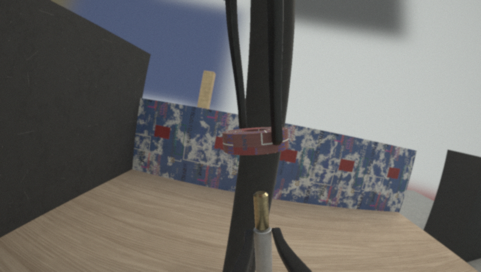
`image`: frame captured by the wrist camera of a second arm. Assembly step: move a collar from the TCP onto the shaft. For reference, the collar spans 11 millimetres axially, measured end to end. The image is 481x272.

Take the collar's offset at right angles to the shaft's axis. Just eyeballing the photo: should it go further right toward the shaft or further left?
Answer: It should go further right.
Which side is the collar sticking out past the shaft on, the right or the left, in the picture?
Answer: left
